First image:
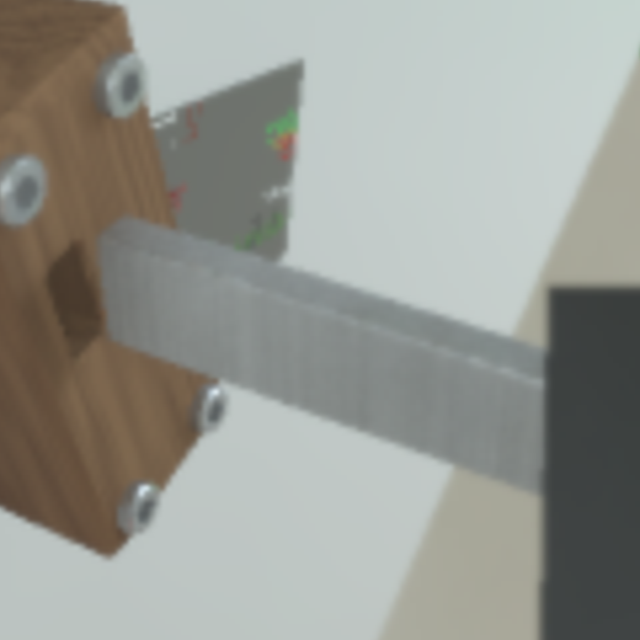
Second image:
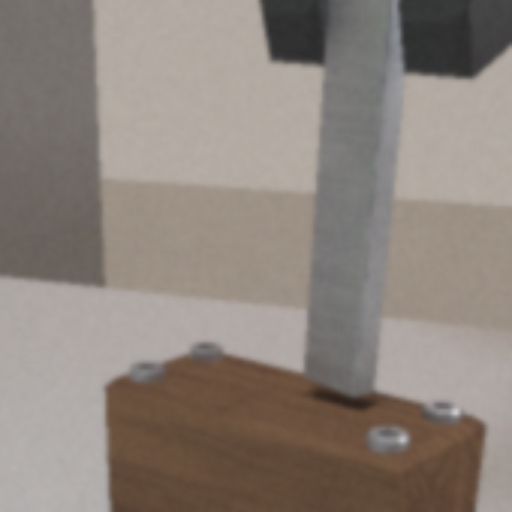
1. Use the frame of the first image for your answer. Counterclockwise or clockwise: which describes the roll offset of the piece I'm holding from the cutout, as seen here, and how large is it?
Clockwise, 13°.

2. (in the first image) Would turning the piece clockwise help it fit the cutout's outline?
No.

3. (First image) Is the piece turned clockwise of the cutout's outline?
Yes.

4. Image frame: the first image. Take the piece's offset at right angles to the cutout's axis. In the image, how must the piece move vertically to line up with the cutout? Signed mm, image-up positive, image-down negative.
-3.7 mm

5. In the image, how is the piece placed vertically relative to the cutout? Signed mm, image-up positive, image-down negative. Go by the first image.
+3.7 mm

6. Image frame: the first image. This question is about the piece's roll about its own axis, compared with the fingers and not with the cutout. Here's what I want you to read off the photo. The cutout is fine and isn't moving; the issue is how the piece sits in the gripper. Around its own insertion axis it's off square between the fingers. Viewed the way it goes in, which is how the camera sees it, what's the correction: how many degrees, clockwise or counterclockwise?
13 degrees counterclockwise

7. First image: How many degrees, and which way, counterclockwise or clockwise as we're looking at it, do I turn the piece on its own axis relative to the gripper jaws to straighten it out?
13 degrees counterclockwise

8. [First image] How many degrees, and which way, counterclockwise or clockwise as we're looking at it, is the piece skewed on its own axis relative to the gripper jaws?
13 degrees clockwise
